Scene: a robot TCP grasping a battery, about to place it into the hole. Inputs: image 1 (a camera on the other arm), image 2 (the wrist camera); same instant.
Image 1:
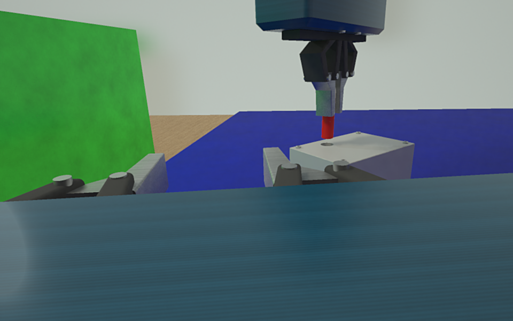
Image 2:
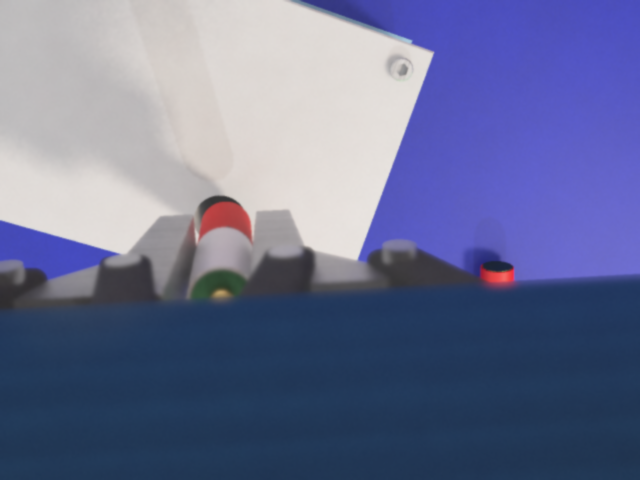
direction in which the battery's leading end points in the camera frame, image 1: [0.04, 0.92, 0.38]
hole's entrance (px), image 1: (327, 144)
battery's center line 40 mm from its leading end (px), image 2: (222, 290)
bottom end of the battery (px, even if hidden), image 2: (226, 225)
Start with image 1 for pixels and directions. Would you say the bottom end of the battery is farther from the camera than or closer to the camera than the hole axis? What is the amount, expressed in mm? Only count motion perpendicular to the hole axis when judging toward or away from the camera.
closer, 2.0 mm
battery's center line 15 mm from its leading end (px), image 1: (328, 121)
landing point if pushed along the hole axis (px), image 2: (228, 216)
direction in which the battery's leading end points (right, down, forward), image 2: [-0.12, -0.27, 0.95]
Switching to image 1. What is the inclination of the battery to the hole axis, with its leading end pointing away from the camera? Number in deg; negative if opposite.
4
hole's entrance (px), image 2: (220, 221)
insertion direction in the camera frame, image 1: [0.04, 0.95, 0.32]
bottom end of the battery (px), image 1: (327, 137)
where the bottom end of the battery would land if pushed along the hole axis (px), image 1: (327, 144)
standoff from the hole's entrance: 6.9 mm
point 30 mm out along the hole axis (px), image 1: (328, 111)
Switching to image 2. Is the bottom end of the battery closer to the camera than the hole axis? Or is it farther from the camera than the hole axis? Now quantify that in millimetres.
closer, 1.5 mm
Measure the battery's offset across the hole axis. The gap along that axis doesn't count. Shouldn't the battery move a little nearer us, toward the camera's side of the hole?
No
